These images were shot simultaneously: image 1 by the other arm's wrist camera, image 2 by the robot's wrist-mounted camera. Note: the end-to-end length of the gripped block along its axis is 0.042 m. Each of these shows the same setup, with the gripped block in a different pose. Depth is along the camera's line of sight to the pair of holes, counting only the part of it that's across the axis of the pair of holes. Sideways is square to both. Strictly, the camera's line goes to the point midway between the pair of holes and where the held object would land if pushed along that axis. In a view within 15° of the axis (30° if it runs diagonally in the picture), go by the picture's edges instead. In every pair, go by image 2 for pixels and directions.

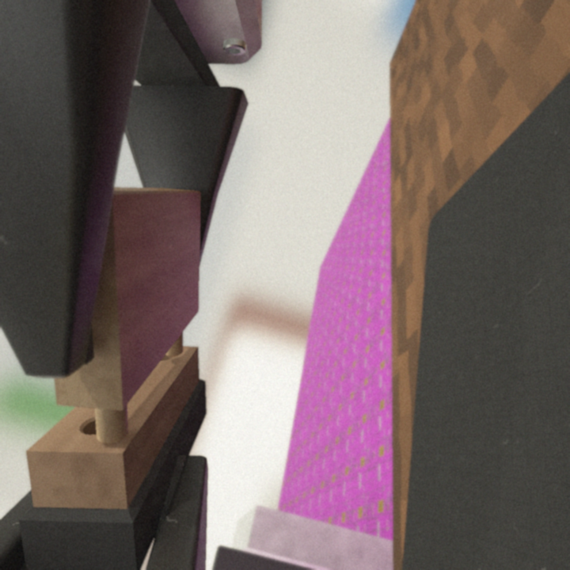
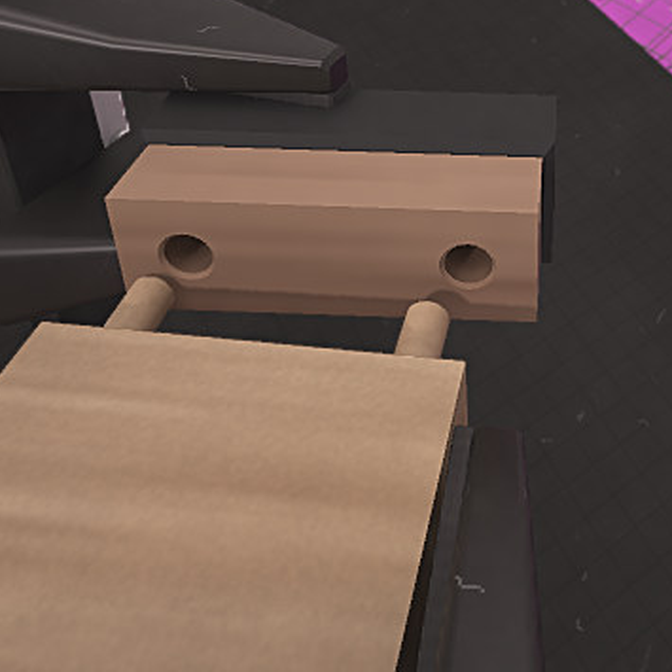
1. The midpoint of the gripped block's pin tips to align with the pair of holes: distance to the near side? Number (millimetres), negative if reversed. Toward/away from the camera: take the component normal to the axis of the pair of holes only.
5.8
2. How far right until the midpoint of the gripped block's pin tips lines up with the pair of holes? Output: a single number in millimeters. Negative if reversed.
2.1
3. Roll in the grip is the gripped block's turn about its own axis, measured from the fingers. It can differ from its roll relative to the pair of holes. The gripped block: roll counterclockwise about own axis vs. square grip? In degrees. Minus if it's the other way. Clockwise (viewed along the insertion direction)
0
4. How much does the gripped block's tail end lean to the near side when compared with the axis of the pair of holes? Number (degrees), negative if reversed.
-5
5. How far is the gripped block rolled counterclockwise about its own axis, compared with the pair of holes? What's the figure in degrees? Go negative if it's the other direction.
0
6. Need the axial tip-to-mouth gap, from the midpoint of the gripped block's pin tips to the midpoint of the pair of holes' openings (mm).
1.4 mm

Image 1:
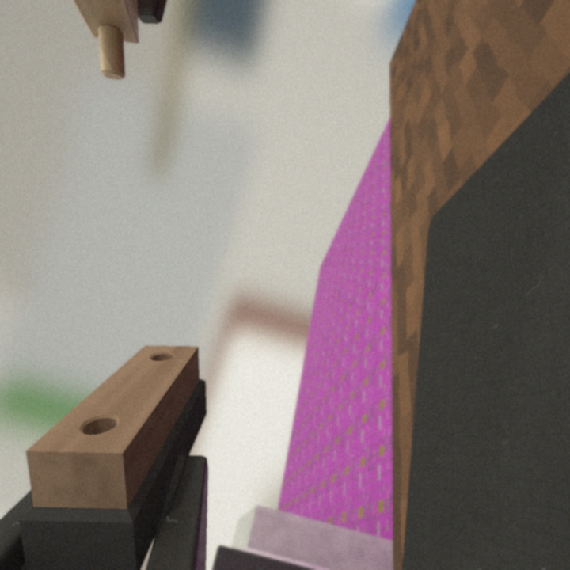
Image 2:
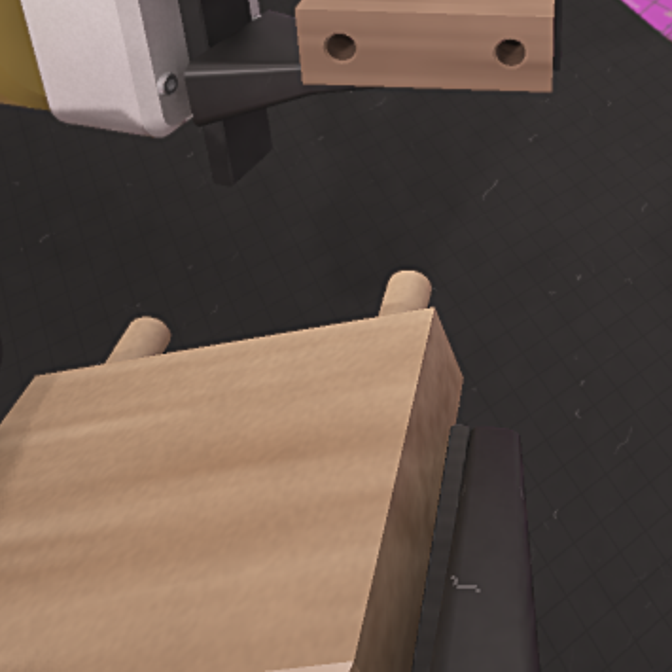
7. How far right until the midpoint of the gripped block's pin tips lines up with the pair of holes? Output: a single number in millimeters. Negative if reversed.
5.4
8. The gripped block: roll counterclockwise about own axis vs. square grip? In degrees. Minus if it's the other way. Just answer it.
16
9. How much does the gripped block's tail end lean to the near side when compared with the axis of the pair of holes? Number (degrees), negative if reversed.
-2
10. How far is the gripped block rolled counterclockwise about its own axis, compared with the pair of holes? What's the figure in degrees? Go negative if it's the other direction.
16
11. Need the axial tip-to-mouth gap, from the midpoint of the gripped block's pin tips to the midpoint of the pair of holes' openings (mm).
67.7 mm

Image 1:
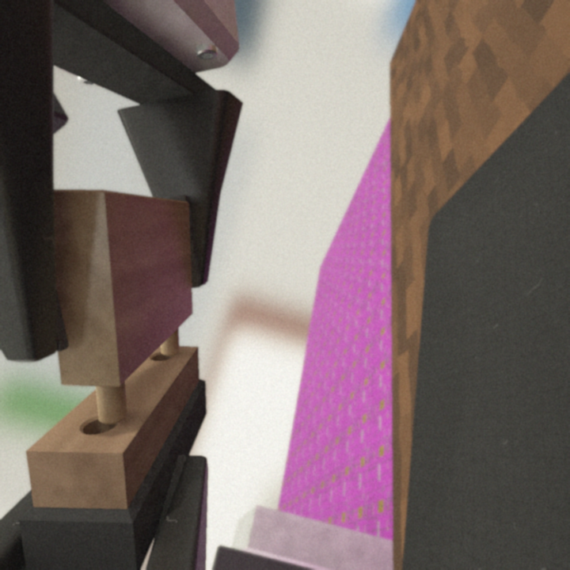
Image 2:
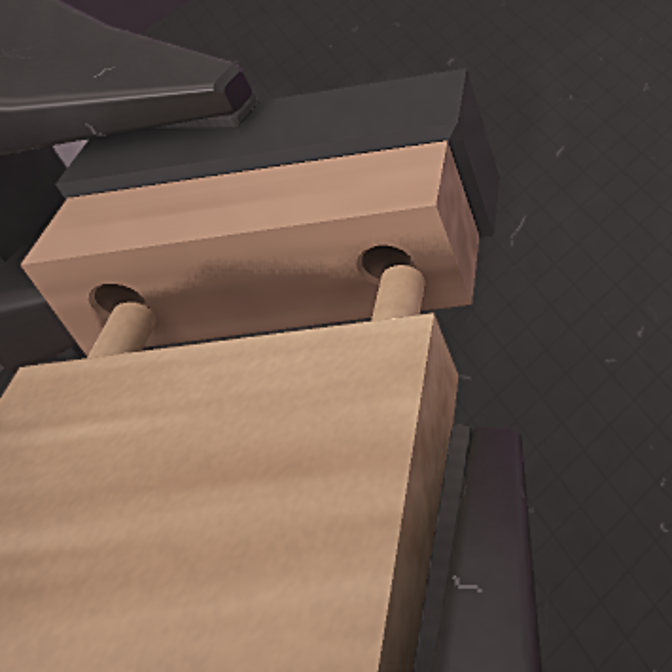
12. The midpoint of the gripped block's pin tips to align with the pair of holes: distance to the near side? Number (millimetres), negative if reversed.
0.6
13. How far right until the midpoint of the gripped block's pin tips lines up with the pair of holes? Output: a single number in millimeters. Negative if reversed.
-2.3
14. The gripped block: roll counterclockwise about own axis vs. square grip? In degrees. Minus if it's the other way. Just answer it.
12
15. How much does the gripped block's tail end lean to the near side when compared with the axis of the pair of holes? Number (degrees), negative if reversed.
0
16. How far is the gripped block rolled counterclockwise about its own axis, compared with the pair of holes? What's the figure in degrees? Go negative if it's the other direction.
0
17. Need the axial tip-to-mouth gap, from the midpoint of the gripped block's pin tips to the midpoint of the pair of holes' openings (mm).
0.1 mm

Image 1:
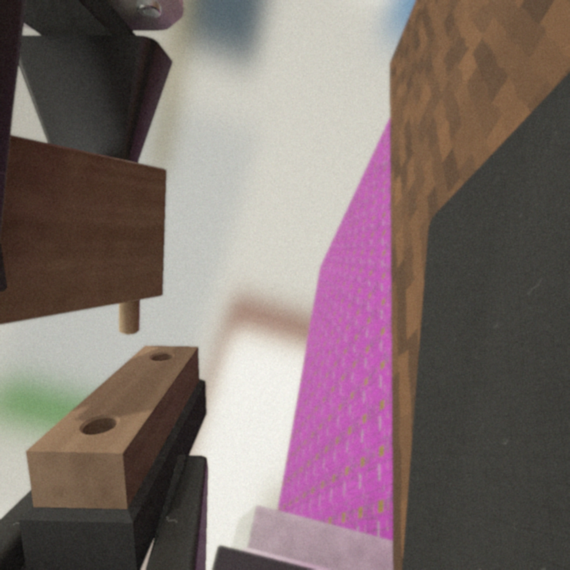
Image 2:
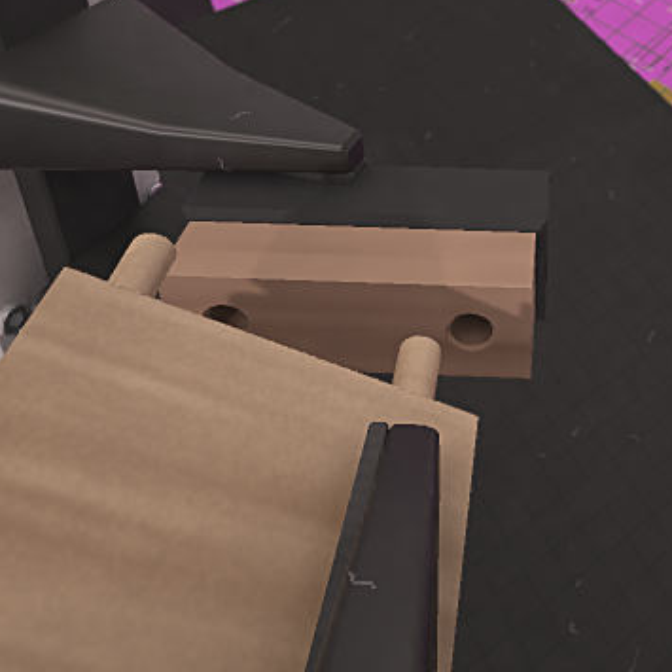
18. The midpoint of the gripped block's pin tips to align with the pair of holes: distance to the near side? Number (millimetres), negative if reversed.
-12.2
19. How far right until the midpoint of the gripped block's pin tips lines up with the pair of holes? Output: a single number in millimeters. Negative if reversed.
7.5
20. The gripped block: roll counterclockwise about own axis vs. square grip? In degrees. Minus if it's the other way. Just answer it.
-28
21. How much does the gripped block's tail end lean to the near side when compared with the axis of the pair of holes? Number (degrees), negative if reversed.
-4
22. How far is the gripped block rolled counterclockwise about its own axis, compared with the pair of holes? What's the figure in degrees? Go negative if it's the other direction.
-28
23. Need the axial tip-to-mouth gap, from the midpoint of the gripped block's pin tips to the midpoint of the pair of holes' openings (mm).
9.1 mm

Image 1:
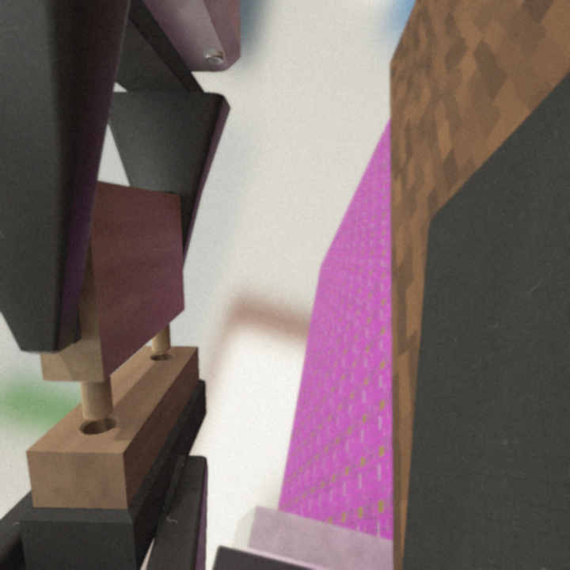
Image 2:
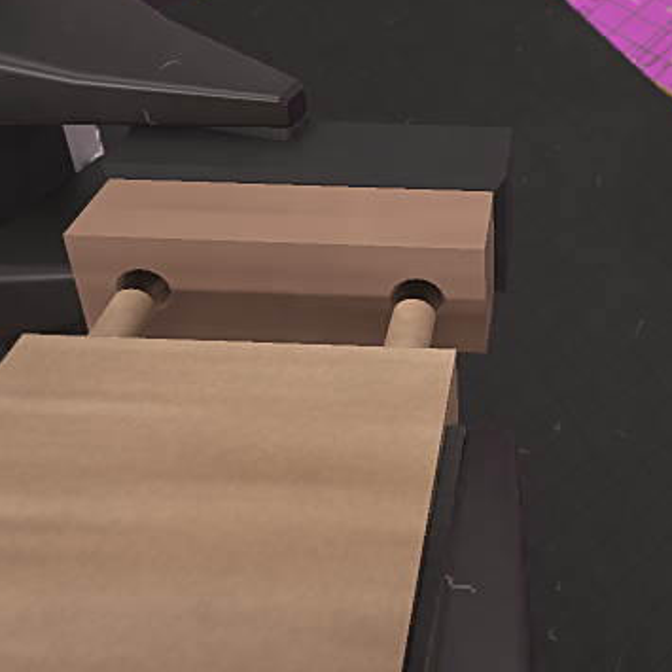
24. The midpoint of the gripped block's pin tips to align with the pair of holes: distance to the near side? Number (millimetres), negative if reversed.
0.0
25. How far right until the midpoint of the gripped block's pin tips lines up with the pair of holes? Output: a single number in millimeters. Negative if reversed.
0.0
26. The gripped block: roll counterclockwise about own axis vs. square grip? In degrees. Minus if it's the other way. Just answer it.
0
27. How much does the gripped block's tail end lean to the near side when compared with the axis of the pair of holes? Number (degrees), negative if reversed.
0
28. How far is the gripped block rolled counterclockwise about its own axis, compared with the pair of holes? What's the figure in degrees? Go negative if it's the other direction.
0
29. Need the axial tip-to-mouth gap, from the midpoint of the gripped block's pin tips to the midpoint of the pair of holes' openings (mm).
1.7 mm
